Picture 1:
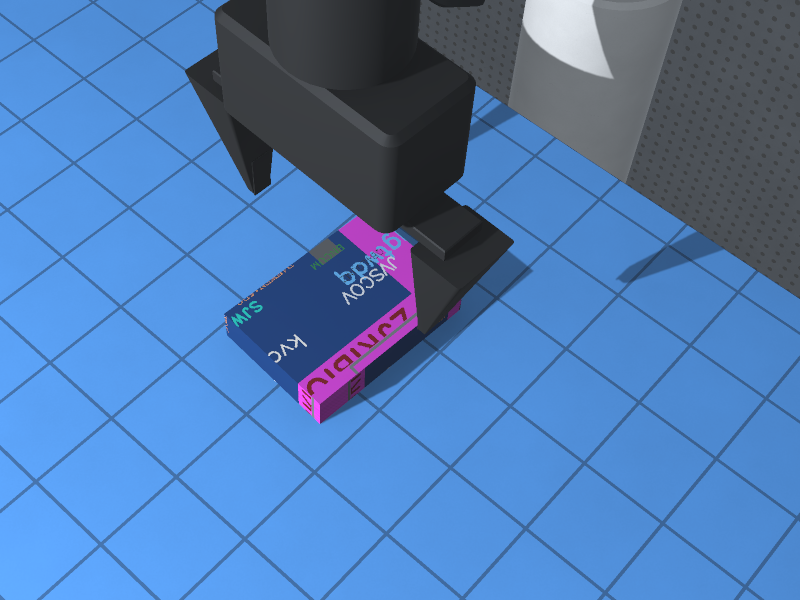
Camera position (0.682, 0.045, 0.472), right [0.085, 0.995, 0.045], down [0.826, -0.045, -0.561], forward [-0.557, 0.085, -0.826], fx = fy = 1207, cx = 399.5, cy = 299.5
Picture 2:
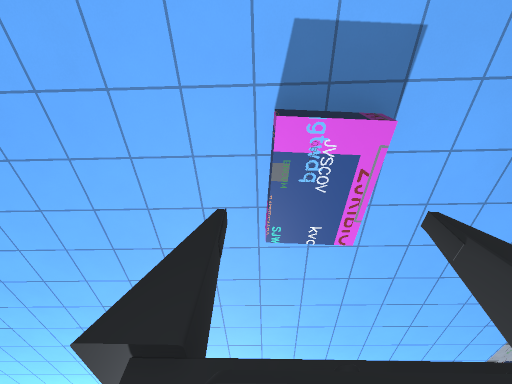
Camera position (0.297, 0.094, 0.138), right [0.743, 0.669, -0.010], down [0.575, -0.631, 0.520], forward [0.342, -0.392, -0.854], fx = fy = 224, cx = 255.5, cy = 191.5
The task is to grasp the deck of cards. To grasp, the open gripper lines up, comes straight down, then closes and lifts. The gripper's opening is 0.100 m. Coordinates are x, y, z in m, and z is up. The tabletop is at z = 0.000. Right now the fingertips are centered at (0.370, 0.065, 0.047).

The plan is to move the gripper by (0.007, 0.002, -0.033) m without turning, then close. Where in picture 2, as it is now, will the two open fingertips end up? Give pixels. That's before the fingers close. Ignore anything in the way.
(243, 188) and (399, 191)

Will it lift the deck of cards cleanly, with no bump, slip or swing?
Yes
